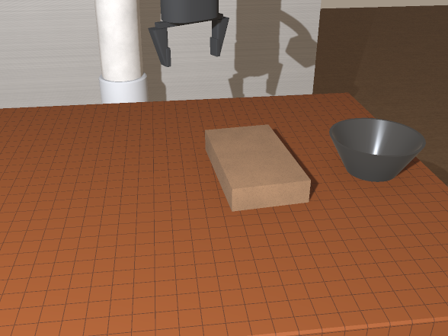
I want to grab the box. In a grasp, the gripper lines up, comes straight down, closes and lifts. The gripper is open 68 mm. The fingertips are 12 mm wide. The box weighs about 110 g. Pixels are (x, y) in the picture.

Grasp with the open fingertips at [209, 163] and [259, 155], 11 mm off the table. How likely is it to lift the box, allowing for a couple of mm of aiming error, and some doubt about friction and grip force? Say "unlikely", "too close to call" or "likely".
unlikely
